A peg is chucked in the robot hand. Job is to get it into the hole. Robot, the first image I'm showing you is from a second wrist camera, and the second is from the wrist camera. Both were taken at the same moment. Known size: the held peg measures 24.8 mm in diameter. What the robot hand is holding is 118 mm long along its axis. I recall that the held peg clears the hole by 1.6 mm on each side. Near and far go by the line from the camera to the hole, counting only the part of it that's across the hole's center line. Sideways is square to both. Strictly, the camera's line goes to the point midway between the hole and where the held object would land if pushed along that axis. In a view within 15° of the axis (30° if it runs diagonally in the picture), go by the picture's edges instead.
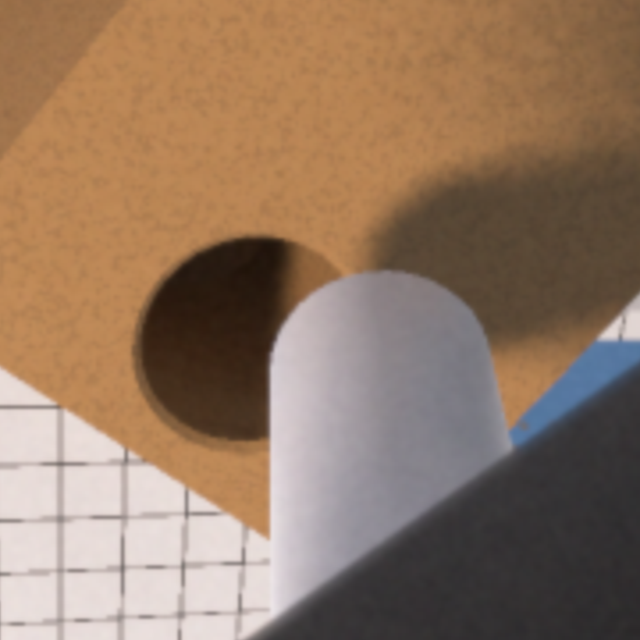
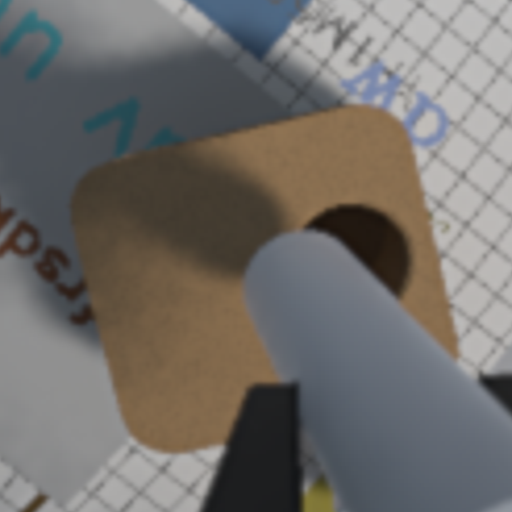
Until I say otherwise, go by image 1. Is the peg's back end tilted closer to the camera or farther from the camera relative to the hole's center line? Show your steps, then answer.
Tip at (380,366)
20 mm back along its center line: (390,456)
If it were straight, that would be at (429,455)
The difference has a component of 13.9 px closer to the camera
At about 8.0 px/mm, that's 13.9 / 8.0 = 1.7 mm
Its back end leans asin(1.7 / 20) = 5° that way, so its tip points farther from the camera
Answer: Closer
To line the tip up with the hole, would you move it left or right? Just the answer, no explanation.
Left
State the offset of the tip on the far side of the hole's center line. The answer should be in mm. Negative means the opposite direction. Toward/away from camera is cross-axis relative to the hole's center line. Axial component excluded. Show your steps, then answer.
Tip at (380,366), hole at (254,347)
Gap along the axis ≈ 22.7 mm
Pushed straight in, it lands at (333,280)
Its miss has a component of 24.4 px closer to the camera
Scale that way ≈ 7.27 px/mm
Offset = 24.4 / 7.27 = 3.4 mm
Answer: -3.4
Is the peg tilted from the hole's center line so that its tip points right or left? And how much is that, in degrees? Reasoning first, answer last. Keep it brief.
Tip at (380,366)
20 mm back along its center line: (390,456)
If it were straight, that would be at (429,455)
The difference has a component of 35.4 px left
At about 9.64 px/mm, that's 35.4 / 9.64 = 3.7 mm
Its back end leans asin(3.7 / 20) = 11° that way, so its tip points right
Answer: Right, 11 degrees
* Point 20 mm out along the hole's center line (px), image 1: (289,425)
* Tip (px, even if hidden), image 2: (299,284)
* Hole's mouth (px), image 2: (350,262)
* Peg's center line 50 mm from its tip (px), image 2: (360,372)
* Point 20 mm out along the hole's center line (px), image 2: (359,277)
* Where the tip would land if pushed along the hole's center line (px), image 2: (296,266)
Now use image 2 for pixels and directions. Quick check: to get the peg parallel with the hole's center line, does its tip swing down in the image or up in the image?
Down
